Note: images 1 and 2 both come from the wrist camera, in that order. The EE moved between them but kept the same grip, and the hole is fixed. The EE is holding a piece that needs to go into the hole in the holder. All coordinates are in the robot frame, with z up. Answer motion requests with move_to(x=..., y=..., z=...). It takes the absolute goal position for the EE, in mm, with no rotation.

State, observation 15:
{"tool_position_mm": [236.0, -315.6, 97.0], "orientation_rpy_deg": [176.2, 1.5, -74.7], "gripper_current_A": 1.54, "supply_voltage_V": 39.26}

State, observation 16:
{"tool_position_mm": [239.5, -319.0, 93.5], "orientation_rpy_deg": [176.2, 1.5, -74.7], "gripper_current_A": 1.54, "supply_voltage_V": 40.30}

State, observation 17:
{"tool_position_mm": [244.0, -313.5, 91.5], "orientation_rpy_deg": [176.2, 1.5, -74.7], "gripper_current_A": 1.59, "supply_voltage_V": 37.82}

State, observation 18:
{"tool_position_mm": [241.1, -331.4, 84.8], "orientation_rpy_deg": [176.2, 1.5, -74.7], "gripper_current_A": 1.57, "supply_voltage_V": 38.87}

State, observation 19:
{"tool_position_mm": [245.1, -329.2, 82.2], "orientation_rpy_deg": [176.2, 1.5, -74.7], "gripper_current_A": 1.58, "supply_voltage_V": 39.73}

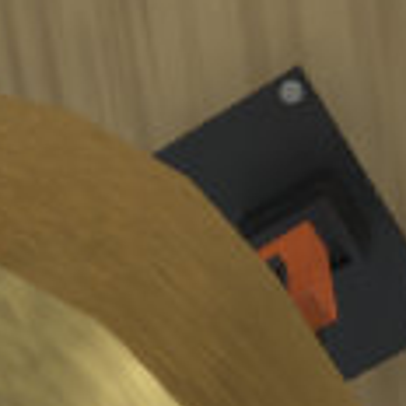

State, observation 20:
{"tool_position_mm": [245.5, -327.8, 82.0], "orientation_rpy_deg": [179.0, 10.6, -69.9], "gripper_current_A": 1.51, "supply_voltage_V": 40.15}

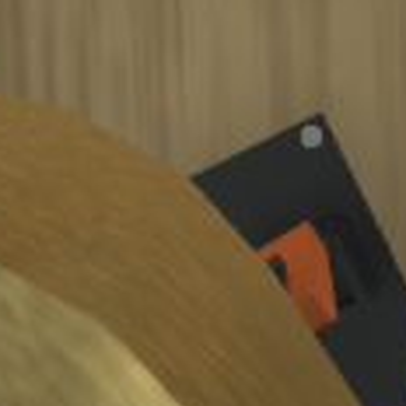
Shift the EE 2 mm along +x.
move_to(x=247.5, y=-327.8, z=82.0)
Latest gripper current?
1.51 A
